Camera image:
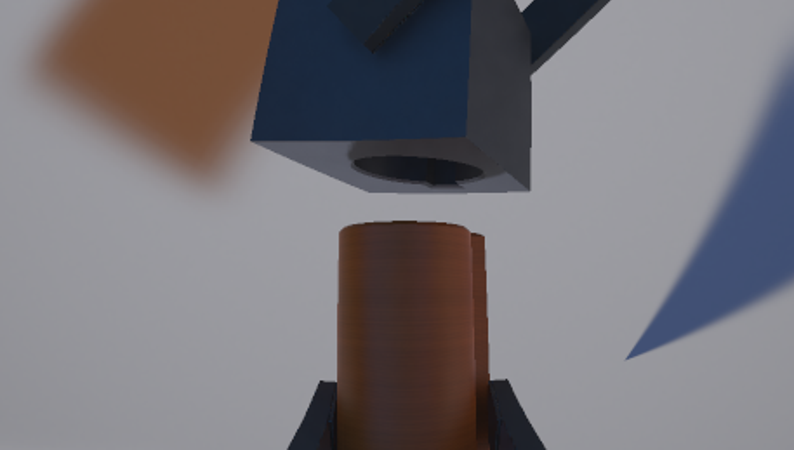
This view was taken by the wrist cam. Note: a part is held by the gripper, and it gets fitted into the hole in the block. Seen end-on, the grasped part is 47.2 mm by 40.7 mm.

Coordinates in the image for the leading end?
[404, 230]
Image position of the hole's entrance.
[418, 172]
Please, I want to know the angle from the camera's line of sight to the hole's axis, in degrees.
78.4
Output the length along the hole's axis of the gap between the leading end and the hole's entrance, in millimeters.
19.0
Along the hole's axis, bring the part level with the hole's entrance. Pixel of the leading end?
[409, 172]
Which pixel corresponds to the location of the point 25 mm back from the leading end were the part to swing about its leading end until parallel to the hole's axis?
[398, 309]
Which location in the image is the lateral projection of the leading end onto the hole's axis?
[413, 231]
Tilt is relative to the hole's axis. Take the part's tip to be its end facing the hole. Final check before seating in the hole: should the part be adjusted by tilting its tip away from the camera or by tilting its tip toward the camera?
It should be adjusted by tilting its tip 3.0° toward the camera.
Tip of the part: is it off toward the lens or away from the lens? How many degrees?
Away from the lens, 3.0°
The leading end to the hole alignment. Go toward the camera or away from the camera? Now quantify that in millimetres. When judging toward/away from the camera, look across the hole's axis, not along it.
Unclear from this view: somewhere between 6.0 mm toward and 6.0 mm away. A closer look or another angle would help.
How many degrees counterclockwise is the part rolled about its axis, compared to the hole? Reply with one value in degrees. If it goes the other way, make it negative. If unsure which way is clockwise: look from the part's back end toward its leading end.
+36.6
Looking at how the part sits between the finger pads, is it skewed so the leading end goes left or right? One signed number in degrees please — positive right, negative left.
0.0
